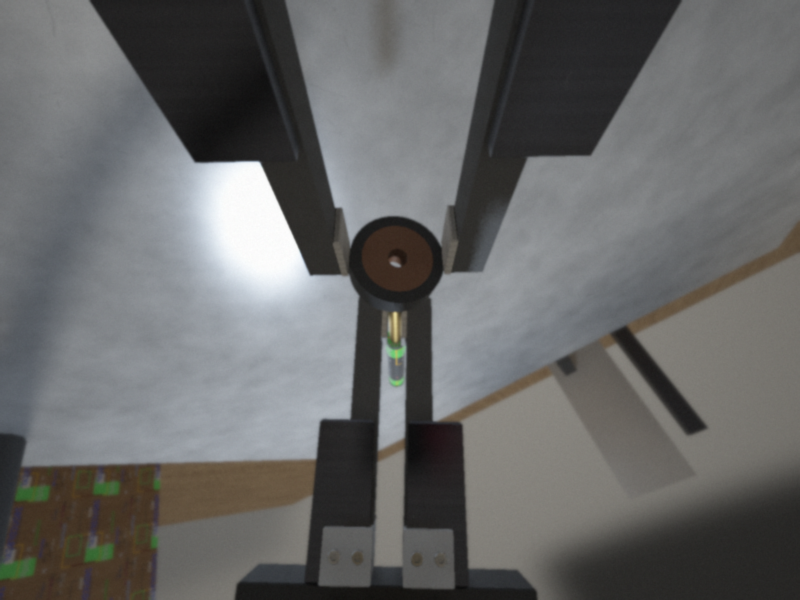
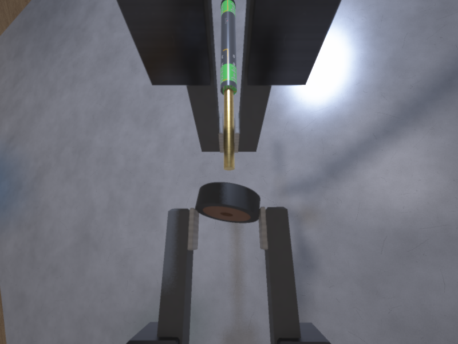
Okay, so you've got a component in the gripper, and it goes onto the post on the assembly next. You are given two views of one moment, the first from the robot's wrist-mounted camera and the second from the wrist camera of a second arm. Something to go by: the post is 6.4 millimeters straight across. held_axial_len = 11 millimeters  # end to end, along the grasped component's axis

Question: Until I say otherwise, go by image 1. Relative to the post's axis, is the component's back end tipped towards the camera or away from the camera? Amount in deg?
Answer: 10 degrees towards
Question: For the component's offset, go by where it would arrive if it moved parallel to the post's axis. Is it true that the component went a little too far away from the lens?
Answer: No
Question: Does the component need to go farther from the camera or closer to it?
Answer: Farther from the camera, by 1 mm.
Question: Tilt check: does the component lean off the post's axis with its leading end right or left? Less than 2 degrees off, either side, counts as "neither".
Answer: Left
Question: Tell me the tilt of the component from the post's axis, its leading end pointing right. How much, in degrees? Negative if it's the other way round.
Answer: -9
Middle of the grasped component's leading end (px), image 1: (393, 270)
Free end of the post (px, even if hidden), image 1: (394, 288)
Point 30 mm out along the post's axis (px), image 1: (393, 243)
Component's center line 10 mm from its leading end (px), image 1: (397, 259)
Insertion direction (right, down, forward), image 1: [0.00, 0.48, 0.88]
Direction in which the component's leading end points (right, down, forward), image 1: [-0.16, 0.33, 0.93]
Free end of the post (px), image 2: (229, 168)
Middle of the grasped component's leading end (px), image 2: (229, 194)
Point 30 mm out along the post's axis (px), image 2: (229, 222)
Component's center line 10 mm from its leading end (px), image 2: (226, 212)
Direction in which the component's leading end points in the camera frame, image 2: [0.15, -0.88, 0.45]
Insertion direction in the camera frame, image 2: [-0.01, -0.95, 0.30]
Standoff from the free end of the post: 15 mm
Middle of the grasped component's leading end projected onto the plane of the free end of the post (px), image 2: (229, 168)
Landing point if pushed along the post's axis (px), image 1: (393, 290)
